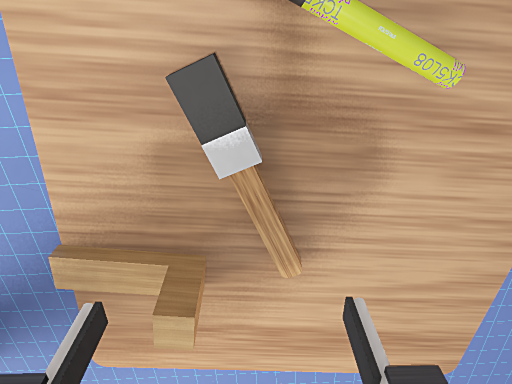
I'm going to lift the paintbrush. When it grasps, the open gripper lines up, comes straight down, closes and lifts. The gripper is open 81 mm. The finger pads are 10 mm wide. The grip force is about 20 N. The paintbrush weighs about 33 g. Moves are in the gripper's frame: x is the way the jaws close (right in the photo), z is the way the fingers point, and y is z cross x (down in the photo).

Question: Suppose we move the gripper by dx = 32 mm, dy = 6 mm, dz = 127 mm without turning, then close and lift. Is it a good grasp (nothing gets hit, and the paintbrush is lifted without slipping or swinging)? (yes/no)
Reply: no
